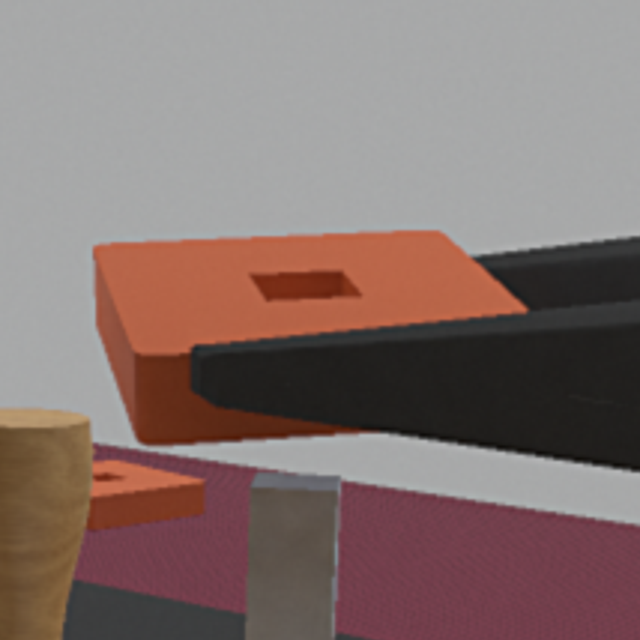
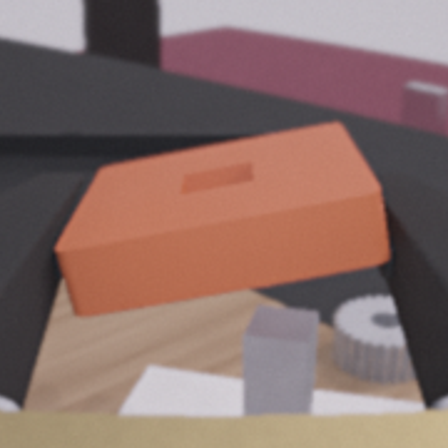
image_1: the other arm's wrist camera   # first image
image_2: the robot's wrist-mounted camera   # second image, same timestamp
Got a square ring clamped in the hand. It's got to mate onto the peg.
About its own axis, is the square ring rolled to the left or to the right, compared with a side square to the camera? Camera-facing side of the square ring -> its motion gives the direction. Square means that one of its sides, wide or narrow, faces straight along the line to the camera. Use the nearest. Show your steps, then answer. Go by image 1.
Across its bottom, its midline runs from [114, 380] to [486, 359]
Square to the camera, that would run from [113, 367] to [494, 371]
So it's rolled about 12° to the right
Final answer: Right
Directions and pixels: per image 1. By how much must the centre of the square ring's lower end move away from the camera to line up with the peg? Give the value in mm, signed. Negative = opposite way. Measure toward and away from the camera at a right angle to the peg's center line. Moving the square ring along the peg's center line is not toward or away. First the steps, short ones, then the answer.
Image 1: bottom at [304, 369], peg at [296, 481]
Image 2: bottom at [230, 237], peg at [282, 323]
Let g be the gap along the axis, d the offset away from image 1's camera, and s the offset to the right in image 1
s ≈ 0.4 mm
In image 1 it looks 12.3 mm out along the axis: 0.98 g + 0.18 d = 12.3
In image 2 it looks -8.2 mm across the axis (right is positive): 0.99 d - 0.13 s = -8.2
Solving: g = 14.1 mm, d = -8.2 mm
Final answer: 8.2
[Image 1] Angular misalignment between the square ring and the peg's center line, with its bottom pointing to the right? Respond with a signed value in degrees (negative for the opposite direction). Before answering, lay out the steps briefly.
Bottom at [304, 369]
10 mm back along its center line: [305, 281]
If it were straight, that would be at [307, 277]
The difference has a component of 2.4 px to the left
At about 9.25 px/mm, that's 2.4 / 9.25 = 0.3 mm
Its tail end leans asin(0.3 / 10) = 2° that way, so its bottom points to the right
Final answer: 2
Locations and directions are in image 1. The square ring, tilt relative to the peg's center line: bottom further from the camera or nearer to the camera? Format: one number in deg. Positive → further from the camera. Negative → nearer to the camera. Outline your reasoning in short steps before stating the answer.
If it were straight, the square ring would be seen about 83° from end-on
It's seen about 71° from end-on
Its tail end leans 83 - 71 = 12° nearer to the camera, so its bottom points further from the camera
Final answer: 12
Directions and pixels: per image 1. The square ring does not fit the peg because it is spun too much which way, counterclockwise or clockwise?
counterclockwise
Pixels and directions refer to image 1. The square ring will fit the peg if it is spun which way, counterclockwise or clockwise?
clockwise
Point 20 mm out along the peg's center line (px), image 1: [302, 307]
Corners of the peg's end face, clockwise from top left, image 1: [257, 472], [340, 475], [337, 491], [250, 486]
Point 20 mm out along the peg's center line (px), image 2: [285, 203]
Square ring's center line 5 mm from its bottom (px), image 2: [223, 206]
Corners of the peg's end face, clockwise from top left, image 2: [258, 304], [318, 312], [307, 343], [243, 334]
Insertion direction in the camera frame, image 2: [0.00, 0.93, 0.36]
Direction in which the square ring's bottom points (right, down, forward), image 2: [0.20, 0.94, 0.29]
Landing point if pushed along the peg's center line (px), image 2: [229, 319]
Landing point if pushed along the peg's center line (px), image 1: [299, 494]
